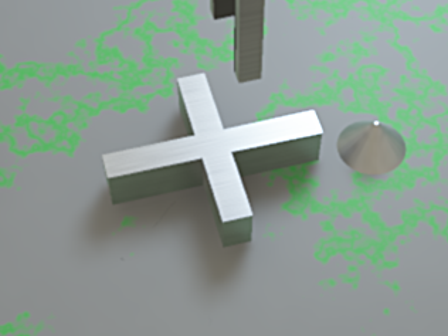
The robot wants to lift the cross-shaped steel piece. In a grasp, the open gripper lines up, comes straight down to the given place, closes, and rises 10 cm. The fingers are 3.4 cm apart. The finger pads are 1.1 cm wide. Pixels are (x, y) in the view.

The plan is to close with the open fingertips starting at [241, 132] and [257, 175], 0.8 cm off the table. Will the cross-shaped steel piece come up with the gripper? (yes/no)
yes
